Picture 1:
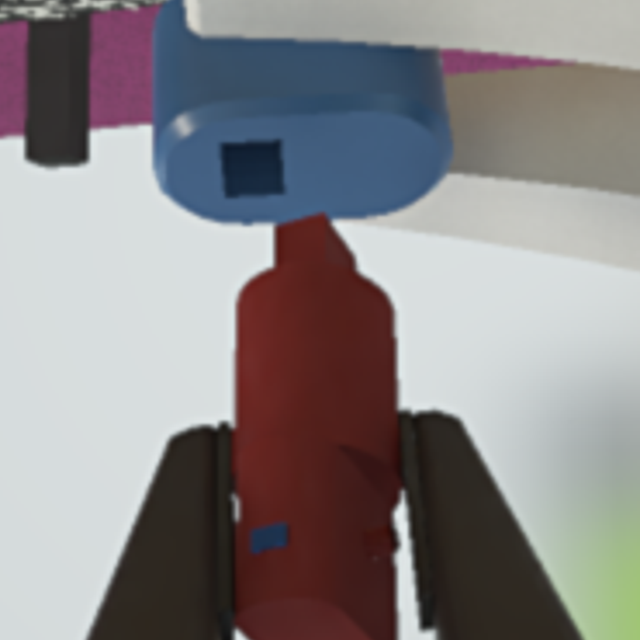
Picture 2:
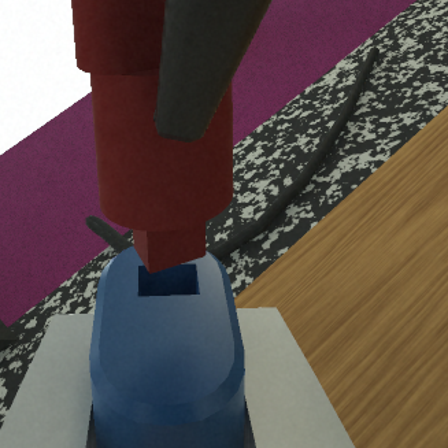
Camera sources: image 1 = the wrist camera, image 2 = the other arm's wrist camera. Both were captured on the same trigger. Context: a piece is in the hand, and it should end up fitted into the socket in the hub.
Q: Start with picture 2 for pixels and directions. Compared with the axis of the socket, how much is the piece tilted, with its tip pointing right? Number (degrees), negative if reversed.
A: 0
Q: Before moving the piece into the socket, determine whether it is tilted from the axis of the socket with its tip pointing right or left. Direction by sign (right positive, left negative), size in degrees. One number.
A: 0
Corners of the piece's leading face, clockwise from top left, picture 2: x=133, y=249, x=187, y=233, x=206, y=256, x=148, y=275
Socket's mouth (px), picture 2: x=168, y=279
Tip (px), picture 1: x=315, y=239
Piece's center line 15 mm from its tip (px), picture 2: x=164, y=132
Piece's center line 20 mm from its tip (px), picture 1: x=317, y=446
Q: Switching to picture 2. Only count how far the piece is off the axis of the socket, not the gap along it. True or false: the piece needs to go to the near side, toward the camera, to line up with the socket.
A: False
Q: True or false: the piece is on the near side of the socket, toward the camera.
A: True
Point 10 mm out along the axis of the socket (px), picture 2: x=165, y=212
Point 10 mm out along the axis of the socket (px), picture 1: x=256, y=262
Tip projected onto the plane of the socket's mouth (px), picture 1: x=310, y=164
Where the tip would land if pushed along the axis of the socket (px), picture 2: x=171, y=311
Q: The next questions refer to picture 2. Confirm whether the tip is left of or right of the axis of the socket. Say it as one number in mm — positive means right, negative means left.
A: 0.3
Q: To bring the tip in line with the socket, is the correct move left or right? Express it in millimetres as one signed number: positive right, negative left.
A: -0.3
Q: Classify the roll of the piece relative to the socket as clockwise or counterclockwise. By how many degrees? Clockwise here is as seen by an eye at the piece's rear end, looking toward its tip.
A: 22° counterclockwise
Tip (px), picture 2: x=169, y=253
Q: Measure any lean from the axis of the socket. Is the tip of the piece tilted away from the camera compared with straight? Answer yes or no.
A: no
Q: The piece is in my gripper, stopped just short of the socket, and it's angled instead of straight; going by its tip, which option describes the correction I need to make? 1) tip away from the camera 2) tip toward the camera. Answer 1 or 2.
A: 1
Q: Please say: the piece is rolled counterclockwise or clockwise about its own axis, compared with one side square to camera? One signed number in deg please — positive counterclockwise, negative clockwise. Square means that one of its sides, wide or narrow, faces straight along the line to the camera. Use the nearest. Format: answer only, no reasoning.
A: 23
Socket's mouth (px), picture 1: x=252, y=169
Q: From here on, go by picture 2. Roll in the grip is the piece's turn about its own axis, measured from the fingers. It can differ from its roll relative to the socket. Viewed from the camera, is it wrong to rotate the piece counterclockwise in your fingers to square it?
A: Yes
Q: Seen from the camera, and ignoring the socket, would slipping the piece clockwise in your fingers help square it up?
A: Yes
